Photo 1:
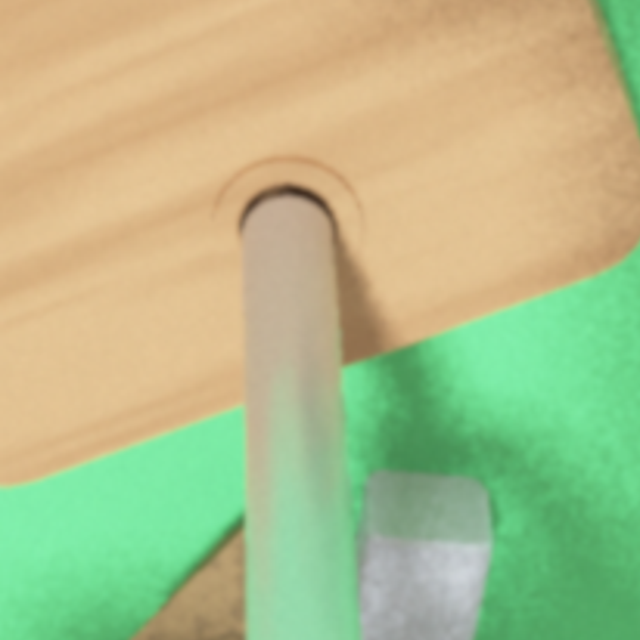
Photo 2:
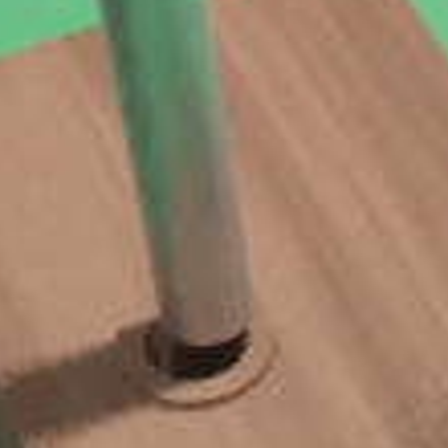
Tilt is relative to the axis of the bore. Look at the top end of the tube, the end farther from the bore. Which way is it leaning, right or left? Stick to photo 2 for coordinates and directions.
Left
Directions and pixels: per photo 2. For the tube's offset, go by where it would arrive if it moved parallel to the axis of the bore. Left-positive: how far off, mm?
-1.6 mm
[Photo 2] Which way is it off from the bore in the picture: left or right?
Right
